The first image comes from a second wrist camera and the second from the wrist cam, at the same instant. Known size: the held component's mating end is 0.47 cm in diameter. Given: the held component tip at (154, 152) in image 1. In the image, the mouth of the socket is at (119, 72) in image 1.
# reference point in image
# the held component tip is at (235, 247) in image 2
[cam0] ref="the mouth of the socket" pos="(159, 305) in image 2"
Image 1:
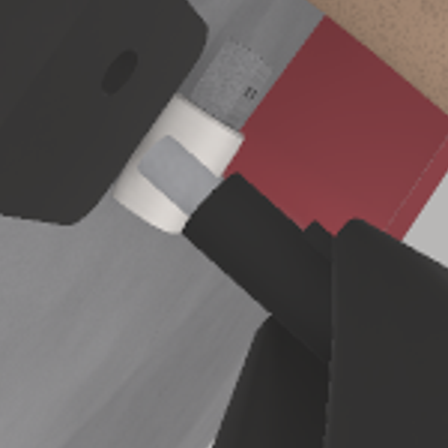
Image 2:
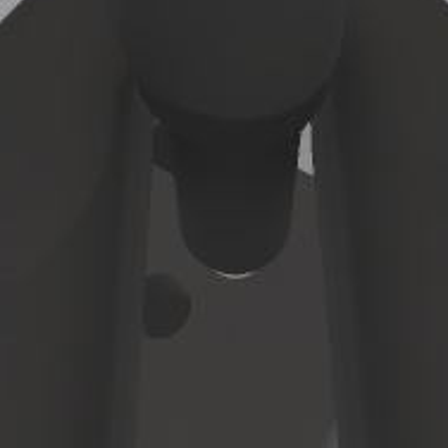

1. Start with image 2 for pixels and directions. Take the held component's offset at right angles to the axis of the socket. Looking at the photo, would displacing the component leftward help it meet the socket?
Yes
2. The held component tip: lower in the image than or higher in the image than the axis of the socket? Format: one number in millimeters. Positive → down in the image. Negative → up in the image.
-2.7
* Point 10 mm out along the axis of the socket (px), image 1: (207, 131)
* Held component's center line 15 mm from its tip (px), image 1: (269, 255)
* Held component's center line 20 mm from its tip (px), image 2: (235, 156)
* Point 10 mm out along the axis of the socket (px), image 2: (132, 270)
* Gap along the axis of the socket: 5.0 mm
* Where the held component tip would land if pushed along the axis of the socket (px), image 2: (244, 266)
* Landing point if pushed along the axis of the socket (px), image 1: (113, 124)
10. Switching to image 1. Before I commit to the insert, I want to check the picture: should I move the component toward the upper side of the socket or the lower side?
Move it toward the upper side in the picture.
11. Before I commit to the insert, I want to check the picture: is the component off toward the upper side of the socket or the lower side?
It's off toward the lower side in the picture.
